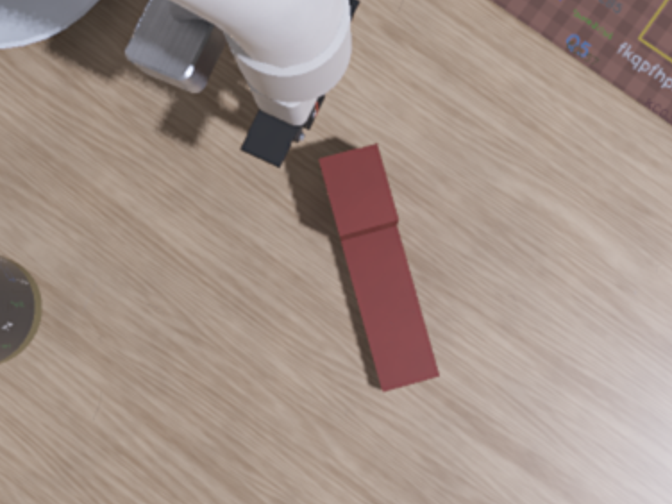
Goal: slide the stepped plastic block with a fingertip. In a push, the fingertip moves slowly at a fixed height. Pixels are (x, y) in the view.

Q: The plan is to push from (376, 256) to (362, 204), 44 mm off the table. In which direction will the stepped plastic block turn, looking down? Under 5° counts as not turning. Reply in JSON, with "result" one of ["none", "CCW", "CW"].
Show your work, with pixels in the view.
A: In the view, it goes mostly up.
The center of mass is at (371, 240).
The push's line passes through the center of mass.
Pushing up, through the center of mass, slides it with almost no turn.
Answer: {"result": "none"}
